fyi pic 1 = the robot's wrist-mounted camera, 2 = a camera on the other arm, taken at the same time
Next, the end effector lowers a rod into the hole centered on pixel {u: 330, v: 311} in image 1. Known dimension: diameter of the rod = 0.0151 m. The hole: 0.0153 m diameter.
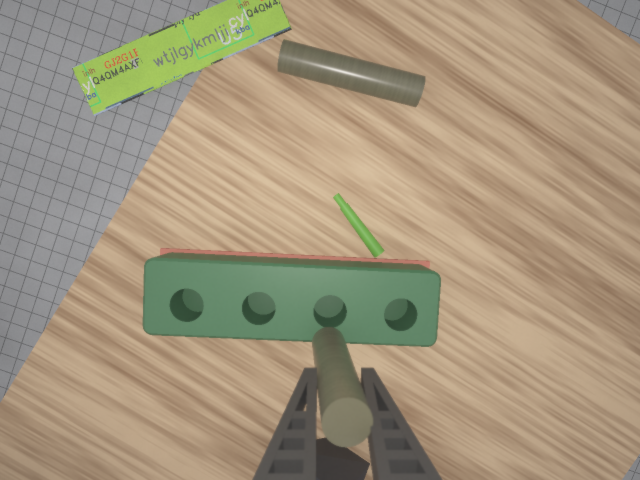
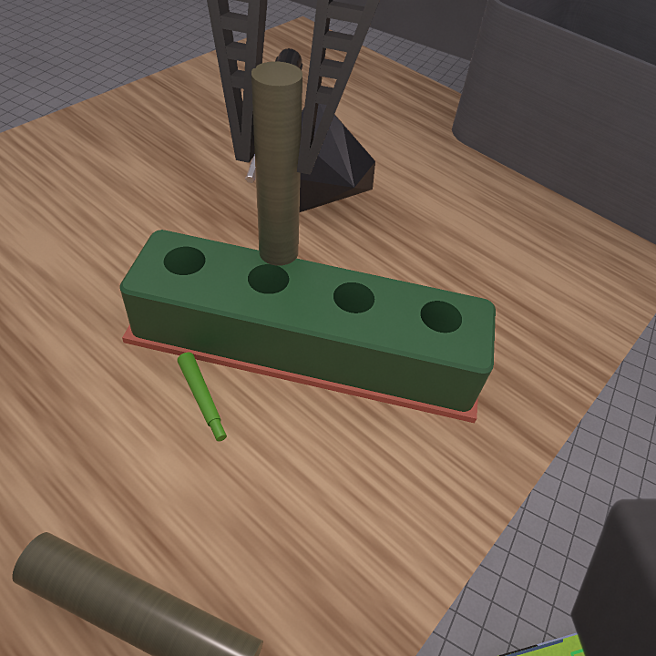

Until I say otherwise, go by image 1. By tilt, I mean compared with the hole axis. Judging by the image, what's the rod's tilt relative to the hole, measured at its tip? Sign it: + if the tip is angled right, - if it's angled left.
-2°

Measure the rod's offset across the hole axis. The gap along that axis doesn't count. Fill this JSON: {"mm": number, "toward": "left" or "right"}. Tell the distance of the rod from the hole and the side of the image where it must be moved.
{"mm": 3, "toward": "right"}

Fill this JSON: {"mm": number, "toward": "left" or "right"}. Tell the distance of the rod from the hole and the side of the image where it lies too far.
{"mm": 3, "toward": "left"}

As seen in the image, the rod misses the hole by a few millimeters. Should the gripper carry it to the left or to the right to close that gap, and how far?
To the right, 3 mm

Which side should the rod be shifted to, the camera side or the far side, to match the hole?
The camera side, 14 mm.
